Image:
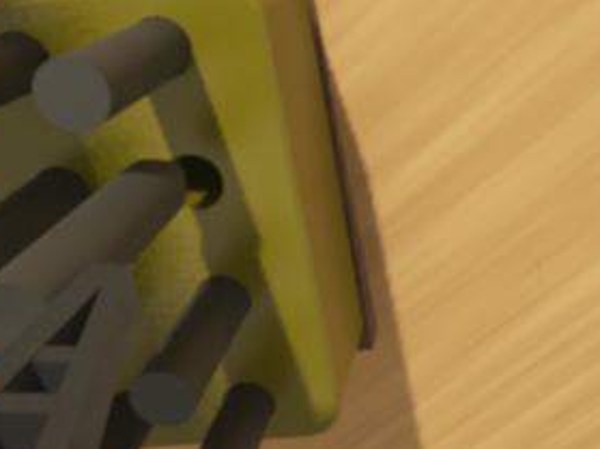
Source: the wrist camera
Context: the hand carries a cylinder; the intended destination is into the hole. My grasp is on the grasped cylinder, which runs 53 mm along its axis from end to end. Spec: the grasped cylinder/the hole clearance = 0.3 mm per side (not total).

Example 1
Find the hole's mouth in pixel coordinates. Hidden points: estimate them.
[193, 182]
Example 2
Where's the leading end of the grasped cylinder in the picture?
[169, 174]
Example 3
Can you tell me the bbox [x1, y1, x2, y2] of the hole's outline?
[164, 154, 223, 209]
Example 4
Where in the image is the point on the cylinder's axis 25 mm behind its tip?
[110, 231]
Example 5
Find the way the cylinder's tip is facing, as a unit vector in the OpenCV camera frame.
[0.01, -0.36, 0.93]
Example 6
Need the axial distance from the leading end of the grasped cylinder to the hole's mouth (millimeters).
12
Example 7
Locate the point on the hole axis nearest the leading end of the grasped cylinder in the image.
[172, 205]
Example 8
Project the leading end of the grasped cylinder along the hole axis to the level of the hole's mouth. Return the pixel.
[191, 153]
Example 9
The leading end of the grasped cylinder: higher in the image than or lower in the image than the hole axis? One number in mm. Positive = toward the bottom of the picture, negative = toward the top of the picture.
-7
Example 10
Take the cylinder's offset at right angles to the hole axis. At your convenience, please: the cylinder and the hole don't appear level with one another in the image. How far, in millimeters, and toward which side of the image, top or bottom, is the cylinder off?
Toward the top, 7 mm
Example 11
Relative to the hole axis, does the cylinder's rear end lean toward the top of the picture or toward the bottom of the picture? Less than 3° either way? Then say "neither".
neither
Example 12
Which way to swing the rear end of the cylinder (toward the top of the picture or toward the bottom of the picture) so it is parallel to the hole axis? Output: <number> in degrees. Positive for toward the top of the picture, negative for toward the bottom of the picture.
0
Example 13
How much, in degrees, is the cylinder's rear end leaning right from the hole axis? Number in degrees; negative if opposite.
0
